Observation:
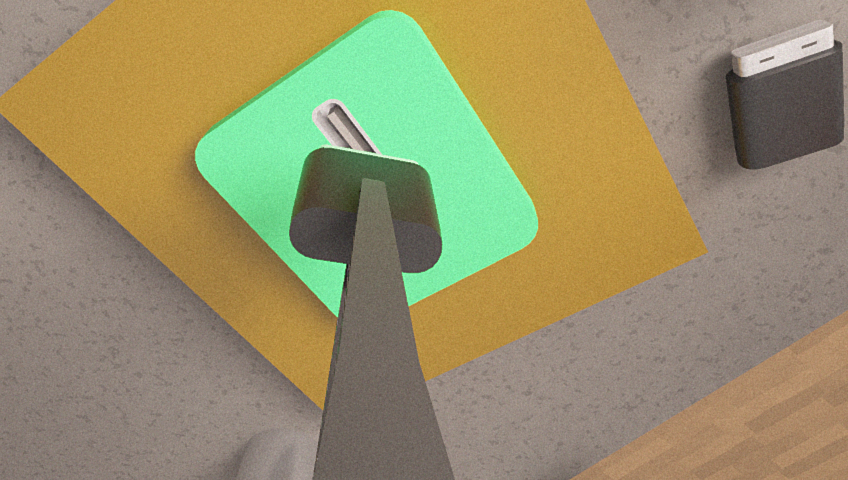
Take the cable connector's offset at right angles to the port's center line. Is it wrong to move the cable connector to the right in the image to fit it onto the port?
Yes

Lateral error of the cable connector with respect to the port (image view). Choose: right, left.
Right

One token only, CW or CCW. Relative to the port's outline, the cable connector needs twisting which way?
CW

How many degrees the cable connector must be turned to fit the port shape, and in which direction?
44° clockwise

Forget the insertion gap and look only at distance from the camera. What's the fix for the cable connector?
Move it away from the camera.

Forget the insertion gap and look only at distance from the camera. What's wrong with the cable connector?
Too close to the camera.

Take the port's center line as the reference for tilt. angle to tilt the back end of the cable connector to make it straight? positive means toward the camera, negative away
-4°

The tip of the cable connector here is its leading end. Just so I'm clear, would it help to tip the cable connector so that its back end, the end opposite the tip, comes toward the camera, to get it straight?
No

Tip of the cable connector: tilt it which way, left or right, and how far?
4° to the right

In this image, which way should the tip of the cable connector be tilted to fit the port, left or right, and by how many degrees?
Right, 4 degrees

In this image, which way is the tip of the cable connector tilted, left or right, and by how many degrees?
Left, 4 degrees
